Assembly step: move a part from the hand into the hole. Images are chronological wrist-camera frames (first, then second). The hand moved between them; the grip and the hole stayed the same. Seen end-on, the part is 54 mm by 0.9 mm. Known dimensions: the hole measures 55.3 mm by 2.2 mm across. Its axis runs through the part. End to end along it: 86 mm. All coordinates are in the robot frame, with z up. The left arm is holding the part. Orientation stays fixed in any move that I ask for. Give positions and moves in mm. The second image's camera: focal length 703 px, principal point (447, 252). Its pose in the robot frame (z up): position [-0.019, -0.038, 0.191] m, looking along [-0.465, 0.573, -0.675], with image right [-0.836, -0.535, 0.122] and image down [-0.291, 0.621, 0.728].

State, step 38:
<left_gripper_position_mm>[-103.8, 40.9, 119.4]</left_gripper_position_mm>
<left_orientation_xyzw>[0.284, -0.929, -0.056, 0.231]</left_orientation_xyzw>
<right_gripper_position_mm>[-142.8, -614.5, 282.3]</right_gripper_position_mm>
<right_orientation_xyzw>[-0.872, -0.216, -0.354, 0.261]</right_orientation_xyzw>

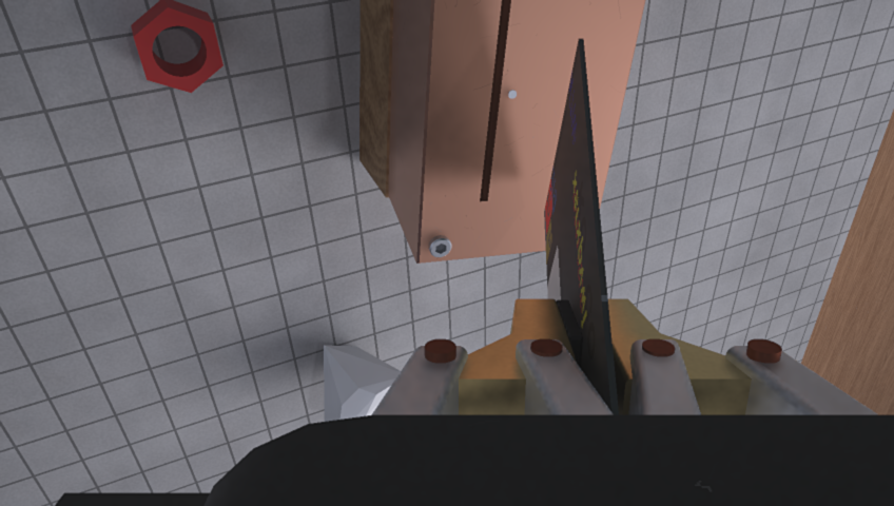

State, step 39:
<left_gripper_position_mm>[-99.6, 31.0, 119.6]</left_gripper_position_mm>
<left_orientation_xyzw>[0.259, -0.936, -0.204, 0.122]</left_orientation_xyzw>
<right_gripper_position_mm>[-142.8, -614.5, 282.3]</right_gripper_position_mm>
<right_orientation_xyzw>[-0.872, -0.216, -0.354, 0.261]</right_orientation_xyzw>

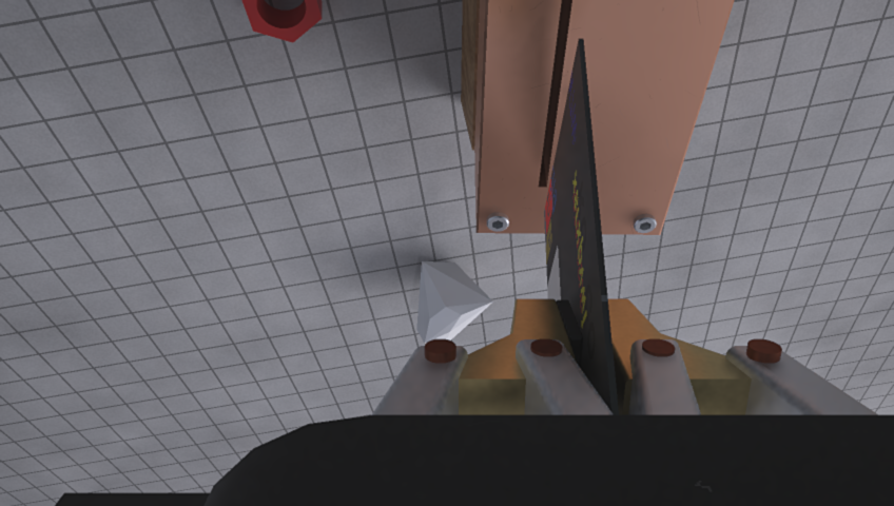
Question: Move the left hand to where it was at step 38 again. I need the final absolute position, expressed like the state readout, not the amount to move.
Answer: [-103.8, 40.9, 119.4]
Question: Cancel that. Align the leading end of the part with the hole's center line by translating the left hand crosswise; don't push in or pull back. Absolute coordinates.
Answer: [-98.9, 30.0, 119.6]
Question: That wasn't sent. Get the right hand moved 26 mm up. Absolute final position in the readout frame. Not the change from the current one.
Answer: [-142.8, -614.5, 308.3]
